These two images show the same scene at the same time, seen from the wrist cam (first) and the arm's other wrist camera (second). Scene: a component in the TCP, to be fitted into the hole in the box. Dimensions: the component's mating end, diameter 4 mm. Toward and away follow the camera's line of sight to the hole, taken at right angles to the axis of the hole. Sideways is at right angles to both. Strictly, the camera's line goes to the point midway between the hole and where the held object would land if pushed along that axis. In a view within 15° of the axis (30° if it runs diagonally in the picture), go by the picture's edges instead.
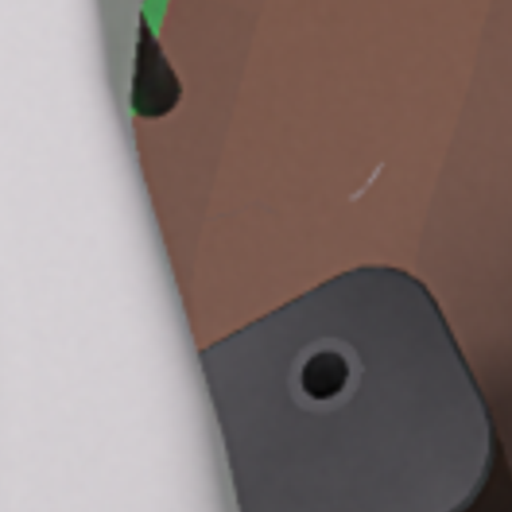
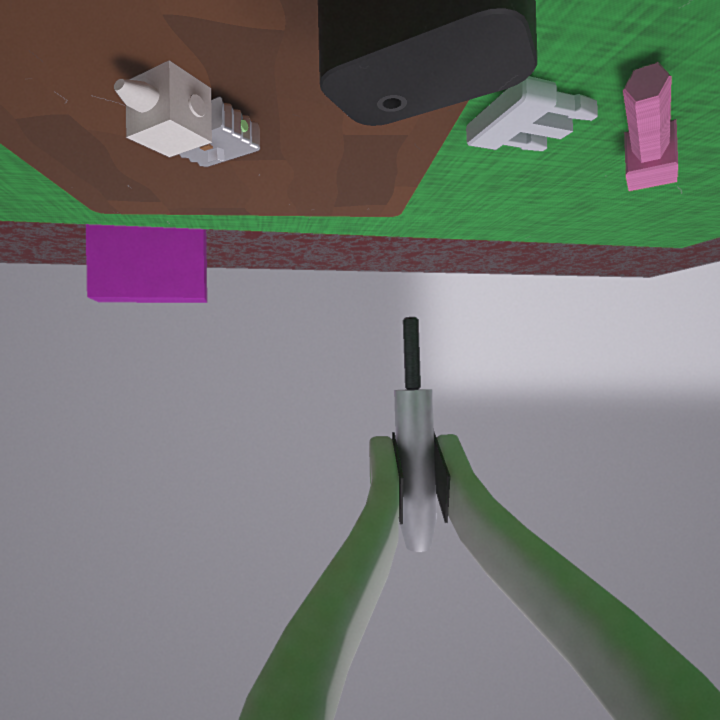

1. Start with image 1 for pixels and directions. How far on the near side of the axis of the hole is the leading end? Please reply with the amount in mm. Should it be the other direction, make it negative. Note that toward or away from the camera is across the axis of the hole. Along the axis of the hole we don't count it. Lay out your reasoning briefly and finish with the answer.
Image 1: leading end at (158, 98), hole at (324, 375)
Image 2: leading end at (410, 317), hole at (392, 103)
Let g be the gap along the axis, d the offset away from image 1's camera, and s the offset to the right in image 1
s ≈ -1.5 mm
In image 1 it looks 24.6 mm out along the axis: 0.4 g + 0.92 d + 0.01 s = 24.6
In image 2 it looks 46.9 mm out along the axis: 0.87 g + 0.43 d + 0.23 s = 46.9
Solving: g = 52.3 mm, d = 4.0 mm
Final answer: -4.0

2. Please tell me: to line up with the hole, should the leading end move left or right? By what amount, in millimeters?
Right, 1.5 mm
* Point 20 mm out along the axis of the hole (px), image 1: (282, 293)
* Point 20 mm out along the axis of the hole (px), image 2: (394, 184)
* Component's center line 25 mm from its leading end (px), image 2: (414, 418)
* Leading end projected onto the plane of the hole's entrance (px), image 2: (405, 108)
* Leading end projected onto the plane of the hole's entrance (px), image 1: (293, 350)

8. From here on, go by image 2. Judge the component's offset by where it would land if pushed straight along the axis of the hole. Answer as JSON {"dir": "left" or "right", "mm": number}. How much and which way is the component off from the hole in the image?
{"dir": "right", "mm": 3.2}

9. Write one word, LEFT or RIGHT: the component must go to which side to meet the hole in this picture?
LEFT

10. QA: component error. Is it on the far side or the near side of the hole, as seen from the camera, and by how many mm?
Far side, 2.8 mm
